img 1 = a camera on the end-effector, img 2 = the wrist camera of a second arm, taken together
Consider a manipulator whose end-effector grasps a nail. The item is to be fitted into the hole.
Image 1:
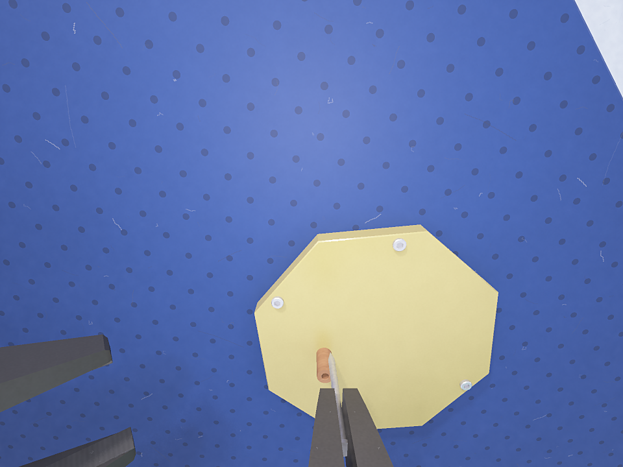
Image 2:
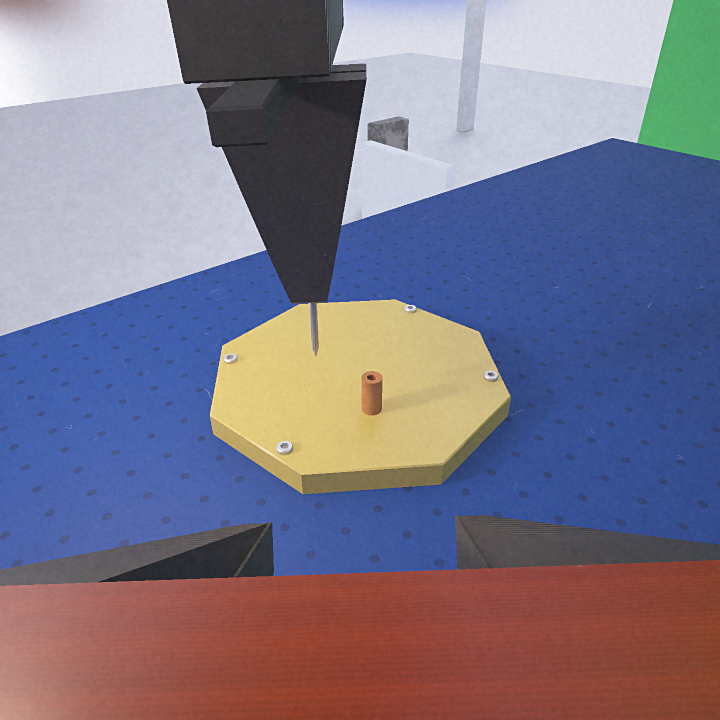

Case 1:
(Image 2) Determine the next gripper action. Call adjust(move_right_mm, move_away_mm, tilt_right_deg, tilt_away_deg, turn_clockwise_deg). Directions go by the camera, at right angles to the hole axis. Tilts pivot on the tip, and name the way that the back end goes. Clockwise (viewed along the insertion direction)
adjust(18.7, -2.3, 0, -2, 0)
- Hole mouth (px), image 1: (325, 376)
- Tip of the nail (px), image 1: (330, 352)
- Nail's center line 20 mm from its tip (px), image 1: (336, 395)
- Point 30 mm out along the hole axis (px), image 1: (328, 444)
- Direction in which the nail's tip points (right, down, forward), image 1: [-0.04, -0.33, 0.94]
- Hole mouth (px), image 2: (372, 377)
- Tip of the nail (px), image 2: (315, 356)
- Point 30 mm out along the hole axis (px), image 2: (372, 298)
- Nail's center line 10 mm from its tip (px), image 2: (314, 330)
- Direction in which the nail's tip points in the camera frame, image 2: [0.00, 0.84, 0.54]
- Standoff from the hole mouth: 7 mm
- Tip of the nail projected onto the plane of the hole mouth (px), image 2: (316, 374)
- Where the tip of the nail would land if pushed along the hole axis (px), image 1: (329, 340)
